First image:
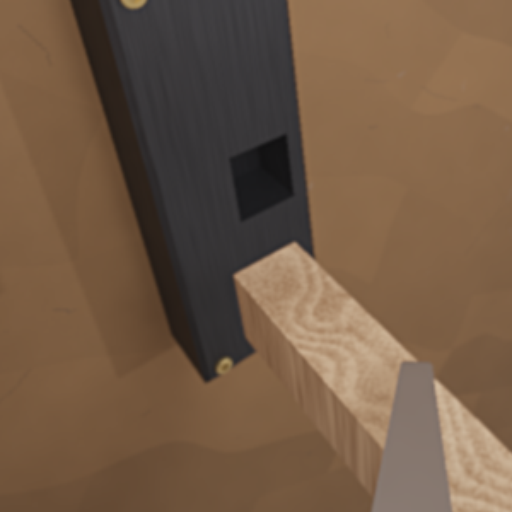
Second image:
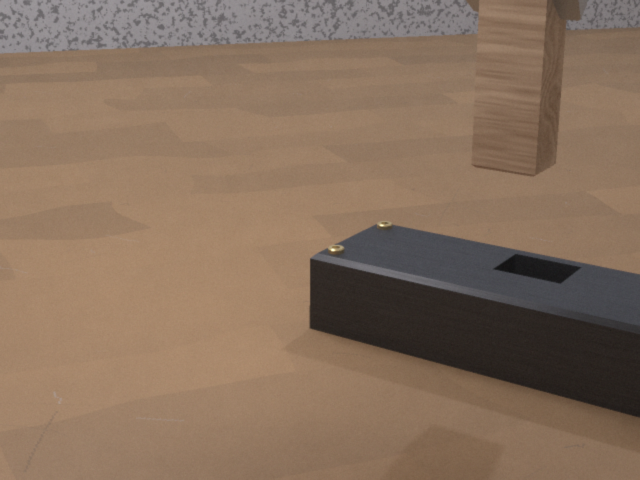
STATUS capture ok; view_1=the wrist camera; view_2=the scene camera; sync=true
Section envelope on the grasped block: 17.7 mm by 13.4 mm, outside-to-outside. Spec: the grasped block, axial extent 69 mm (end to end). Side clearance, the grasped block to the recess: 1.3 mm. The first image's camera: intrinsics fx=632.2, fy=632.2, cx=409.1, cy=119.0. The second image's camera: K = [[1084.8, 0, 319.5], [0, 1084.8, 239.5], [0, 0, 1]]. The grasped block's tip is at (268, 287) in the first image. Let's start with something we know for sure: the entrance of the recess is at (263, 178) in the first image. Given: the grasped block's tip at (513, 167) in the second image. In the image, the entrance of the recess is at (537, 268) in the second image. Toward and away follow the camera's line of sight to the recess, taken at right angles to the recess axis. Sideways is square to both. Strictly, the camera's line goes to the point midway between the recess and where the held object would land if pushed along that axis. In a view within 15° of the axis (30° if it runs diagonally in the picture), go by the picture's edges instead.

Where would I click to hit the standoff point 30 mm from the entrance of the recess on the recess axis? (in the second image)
(545, 165)

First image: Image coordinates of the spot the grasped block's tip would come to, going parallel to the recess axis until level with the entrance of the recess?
(193, 206)

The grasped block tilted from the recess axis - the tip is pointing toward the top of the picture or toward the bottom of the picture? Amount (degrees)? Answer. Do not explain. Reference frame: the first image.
0 deg

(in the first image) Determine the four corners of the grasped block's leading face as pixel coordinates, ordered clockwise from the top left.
(236, 273), (289, 245), (296, 300), (247, 330)

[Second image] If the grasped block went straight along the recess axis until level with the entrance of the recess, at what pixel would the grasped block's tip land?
(505, 286)

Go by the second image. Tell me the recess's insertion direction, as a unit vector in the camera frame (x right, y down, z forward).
[-0.01, 0.95, 0.32]

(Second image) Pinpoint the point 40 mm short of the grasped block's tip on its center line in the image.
(523, 10)

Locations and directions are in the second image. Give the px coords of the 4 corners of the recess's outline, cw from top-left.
(492, 269), (515, 253), (581, 267), (560, 283)

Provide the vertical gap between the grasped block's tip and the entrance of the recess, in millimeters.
33.3 mm

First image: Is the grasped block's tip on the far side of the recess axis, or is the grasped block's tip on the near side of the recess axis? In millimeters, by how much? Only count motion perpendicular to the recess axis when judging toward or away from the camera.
Near side, 9.3 mm

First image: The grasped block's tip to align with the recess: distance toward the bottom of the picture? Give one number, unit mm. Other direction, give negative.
-16.2

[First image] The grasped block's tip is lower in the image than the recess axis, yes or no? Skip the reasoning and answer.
Yes

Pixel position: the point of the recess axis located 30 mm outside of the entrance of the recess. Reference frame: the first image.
(334, 241)

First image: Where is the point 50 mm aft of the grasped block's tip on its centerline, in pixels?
(439, 478)

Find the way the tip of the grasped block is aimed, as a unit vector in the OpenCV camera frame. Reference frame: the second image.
[0.00, 0.95, 0.33]
